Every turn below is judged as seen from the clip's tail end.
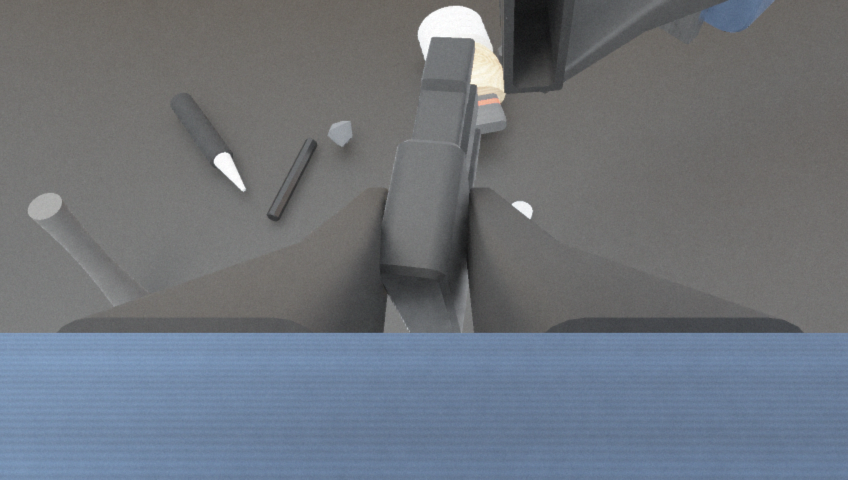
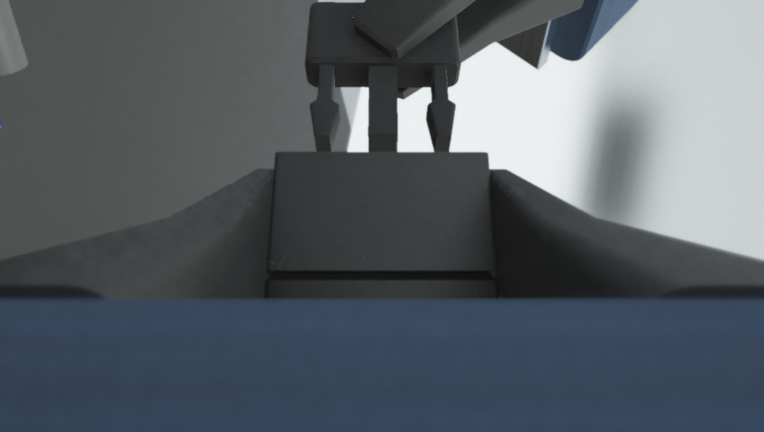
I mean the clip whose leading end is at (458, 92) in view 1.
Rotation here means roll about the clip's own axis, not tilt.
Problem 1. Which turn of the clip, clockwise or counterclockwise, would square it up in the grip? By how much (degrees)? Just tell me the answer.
Clockwise, 6°
